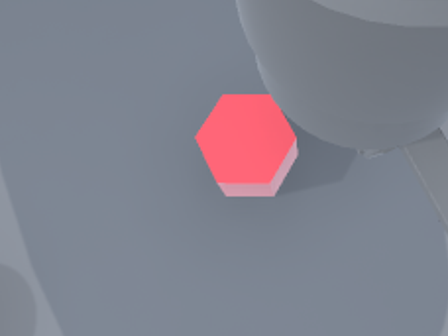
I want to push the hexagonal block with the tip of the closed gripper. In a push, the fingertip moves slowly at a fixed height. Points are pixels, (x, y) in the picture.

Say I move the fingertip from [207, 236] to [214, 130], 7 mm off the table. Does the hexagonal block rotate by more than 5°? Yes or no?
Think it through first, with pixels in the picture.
In the picture, it goes mostly up.
The center of mass is at [248, 146]. Projected to the push's height, it's at [250, 151].
The push's line passes left of the center of mass.
Pushing up, left of the center of mass, turns it clockwise.
Answer: Yes
